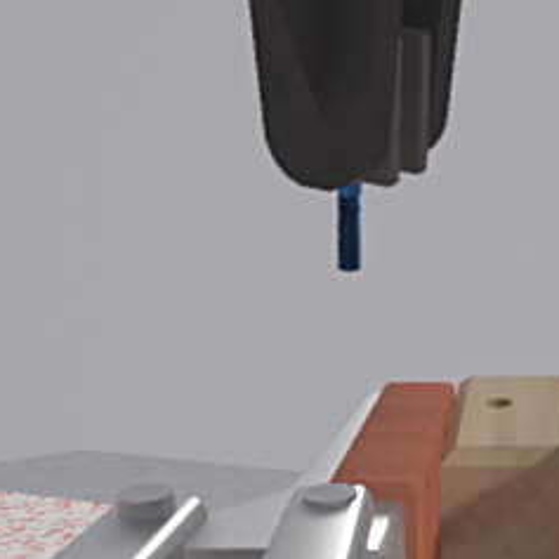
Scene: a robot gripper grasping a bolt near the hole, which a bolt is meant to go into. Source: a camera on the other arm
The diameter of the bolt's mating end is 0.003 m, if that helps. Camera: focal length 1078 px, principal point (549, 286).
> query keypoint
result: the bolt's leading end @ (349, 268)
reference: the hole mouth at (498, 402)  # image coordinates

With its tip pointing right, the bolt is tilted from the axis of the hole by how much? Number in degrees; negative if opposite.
-3
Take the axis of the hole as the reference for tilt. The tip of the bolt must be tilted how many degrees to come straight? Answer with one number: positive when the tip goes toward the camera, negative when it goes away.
+8°
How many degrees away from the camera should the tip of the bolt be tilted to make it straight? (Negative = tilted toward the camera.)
-8°
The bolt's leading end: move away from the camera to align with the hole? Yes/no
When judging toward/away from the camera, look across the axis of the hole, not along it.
No
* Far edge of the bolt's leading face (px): (349, 264)
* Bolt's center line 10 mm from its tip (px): (349, 190)
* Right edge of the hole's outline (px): (512, 402)
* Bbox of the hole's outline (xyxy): [484, 398, 512, 407]
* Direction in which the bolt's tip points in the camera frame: [-0.07, 0.93, 0.36]
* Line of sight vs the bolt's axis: 69 deg
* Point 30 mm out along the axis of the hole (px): (496, 146)
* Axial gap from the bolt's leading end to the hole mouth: 14.0 mm
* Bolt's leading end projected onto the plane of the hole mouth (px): (353, 376)
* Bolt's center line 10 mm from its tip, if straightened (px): (346, 187)
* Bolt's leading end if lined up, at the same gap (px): (497, 287)
